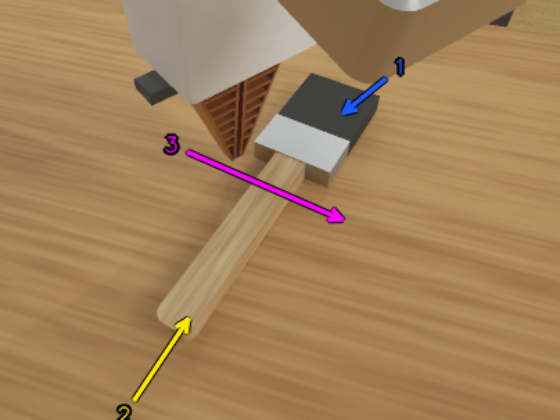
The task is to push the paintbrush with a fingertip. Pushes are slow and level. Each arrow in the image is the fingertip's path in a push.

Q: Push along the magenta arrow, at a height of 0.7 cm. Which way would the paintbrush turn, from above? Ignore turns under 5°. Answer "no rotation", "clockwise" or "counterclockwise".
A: counterclockwise
